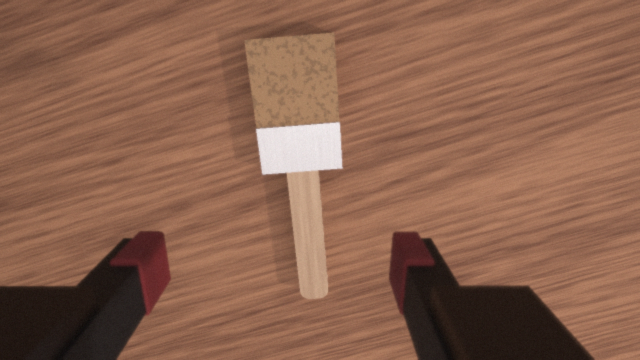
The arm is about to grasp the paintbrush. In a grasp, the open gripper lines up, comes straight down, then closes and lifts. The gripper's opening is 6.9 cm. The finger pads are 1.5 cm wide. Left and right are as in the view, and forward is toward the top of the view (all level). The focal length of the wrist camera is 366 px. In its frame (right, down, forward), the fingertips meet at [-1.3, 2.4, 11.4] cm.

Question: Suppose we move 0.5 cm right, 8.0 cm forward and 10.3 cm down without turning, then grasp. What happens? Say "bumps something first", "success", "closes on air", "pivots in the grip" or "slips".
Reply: closes on air

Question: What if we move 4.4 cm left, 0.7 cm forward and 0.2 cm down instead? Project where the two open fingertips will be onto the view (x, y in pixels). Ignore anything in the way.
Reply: [21, 235] and [247, 235]

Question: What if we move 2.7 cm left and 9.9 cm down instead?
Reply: [186, 162] and [308, 162]

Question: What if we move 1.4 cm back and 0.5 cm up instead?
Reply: [168, 305] and [390, 304]

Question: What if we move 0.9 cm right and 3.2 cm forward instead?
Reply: [183, 157] and [428, 158]

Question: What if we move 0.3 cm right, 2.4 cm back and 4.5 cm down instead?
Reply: [219, 248] and [373, 248]

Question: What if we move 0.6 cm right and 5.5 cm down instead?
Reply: [226, 190] and [379, 191]

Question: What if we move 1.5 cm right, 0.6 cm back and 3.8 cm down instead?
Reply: [240, 220] and [406, 220]

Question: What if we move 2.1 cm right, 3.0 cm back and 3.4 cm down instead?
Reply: [256, 273] and [418, 273]
